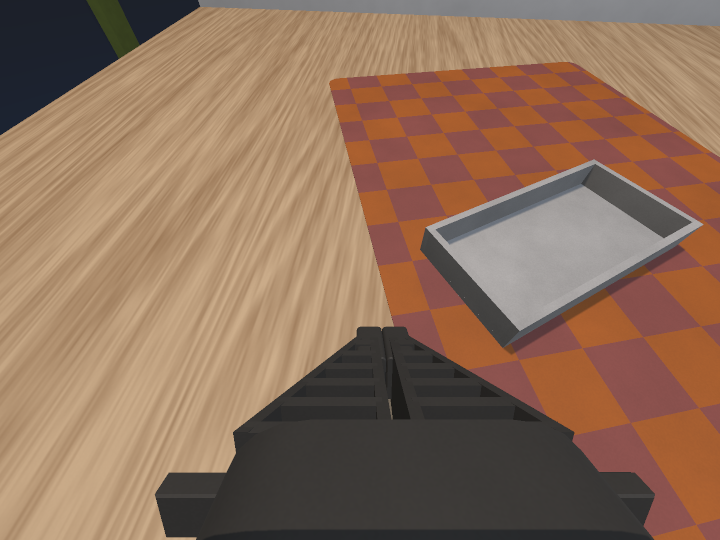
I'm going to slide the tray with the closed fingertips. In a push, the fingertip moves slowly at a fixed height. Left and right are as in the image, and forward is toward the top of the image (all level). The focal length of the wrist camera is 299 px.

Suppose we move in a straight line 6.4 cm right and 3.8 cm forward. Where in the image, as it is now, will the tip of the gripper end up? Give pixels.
[498, 277]

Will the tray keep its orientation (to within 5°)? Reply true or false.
true
